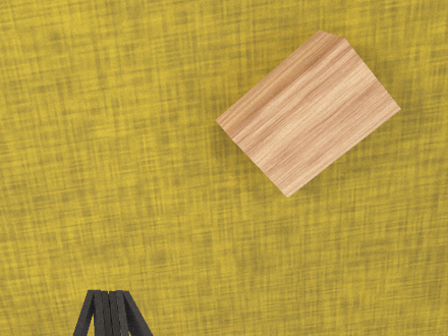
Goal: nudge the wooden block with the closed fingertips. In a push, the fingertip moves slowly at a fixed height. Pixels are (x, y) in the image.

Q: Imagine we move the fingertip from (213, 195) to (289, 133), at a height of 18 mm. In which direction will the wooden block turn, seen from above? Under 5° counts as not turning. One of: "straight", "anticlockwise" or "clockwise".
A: straight
